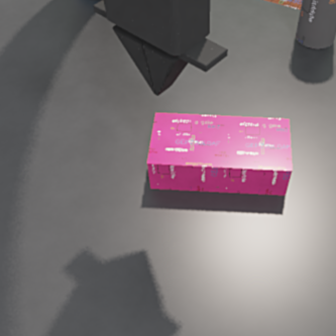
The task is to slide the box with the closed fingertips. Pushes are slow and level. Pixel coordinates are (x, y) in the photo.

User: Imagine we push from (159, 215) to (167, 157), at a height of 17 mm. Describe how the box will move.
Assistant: It slides, and turns clockwise by about 25° (seen from above).
